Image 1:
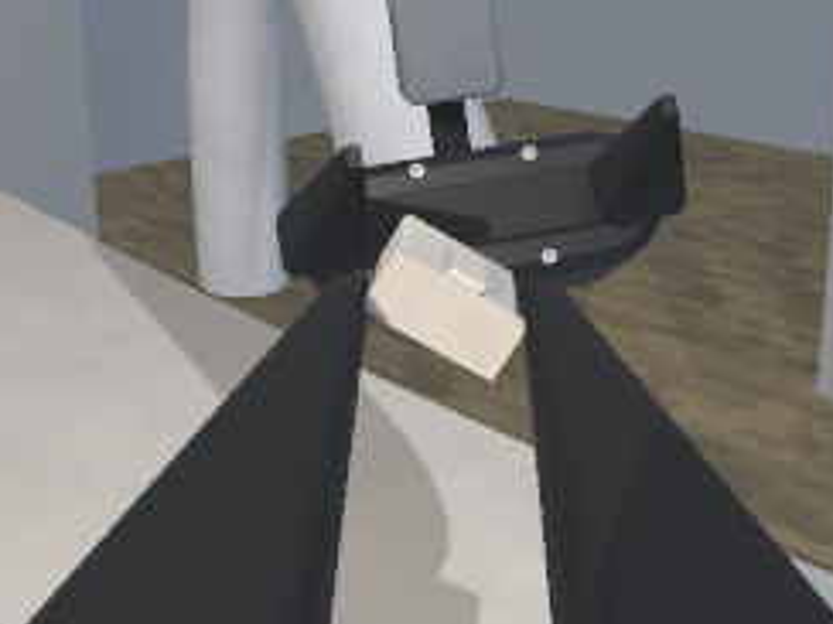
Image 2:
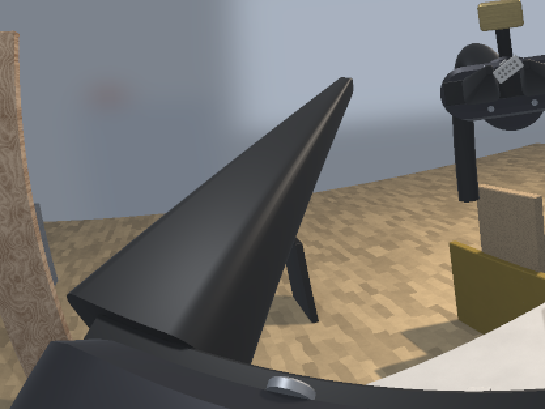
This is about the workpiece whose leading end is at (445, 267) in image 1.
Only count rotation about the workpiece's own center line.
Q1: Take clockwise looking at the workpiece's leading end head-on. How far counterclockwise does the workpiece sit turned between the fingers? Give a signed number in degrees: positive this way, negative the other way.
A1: +29.5
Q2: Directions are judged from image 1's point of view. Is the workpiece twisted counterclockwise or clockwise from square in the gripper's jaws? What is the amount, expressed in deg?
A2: 29.5° clockwise
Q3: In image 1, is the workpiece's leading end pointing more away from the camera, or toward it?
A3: away
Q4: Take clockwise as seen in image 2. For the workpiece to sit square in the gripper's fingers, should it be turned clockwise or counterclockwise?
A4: clockwise
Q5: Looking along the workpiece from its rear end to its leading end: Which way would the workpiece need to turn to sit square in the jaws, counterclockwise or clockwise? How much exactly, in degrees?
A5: 29.5° counterclockwise
